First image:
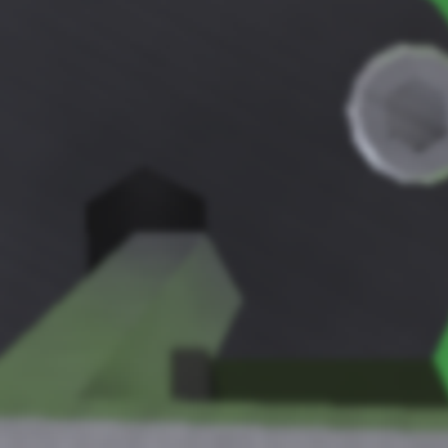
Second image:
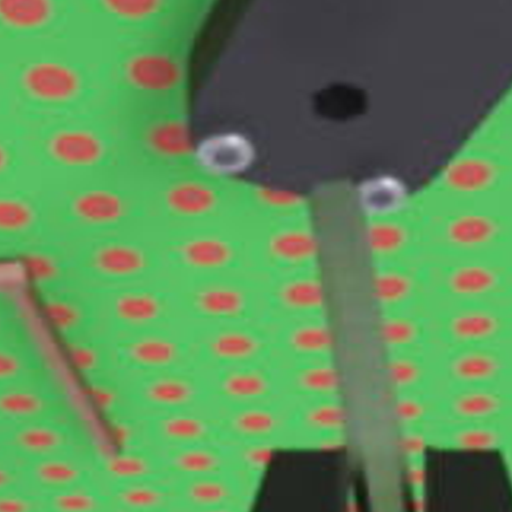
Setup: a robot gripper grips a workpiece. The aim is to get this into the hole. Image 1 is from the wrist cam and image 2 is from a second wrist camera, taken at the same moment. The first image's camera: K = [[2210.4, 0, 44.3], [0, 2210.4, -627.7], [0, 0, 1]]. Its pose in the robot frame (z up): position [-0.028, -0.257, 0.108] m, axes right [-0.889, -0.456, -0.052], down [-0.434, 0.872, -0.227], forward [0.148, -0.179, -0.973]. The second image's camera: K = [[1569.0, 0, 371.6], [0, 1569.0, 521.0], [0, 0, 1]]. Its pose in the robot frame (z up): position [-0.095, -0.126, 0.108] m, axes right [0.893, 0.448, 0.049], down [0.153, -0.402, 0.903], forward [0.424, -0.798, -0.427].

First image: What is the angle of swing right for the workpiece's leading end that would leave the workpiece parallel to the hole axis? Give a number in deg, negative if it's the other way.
-6
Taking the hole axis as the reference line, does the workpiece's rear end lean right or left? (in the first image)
Left
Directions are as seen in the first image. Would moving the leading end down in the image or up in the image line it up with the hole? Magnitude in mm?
Up, 1 mm
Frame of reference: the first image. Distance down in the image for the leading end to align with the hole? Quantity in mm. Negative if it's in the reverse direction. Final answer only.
-1
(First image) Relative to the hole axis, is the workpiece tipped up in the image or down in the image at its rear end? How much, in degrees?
Up, 3°
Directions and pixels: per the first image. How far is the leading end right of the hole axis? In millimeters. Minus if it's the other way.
1
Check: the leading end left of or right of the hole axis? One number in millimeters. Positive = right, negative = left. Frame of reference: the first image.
1
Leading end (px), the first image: (172, 296)
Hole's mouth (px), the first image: (147, 238)
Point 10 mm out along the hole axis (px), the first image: (145, 274)
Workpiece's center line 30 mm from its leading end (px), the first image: (73, 431)
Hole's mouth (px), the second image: (339, 102)
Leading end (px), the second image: (333, 192)
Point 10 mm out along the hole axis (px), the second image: (343, 179)
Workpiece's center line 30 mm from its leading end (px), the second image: (377, 456)
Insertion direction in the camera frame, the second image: [-0.05, -0.90, 0.43]
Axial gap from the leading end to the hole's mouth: 12 mm
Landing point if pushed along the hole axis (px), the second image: (329, 99)
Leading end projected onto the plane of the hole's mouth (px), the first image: (171, 250)
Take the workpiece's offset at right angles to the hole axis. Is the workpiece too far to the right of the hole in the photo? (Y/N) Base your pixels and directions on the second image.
N
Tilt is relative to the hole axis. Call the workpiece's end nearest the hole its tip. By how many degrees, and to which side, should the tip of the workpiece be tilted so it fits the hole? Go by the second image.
6° to the right
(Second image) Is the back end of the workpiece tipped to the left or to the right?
right
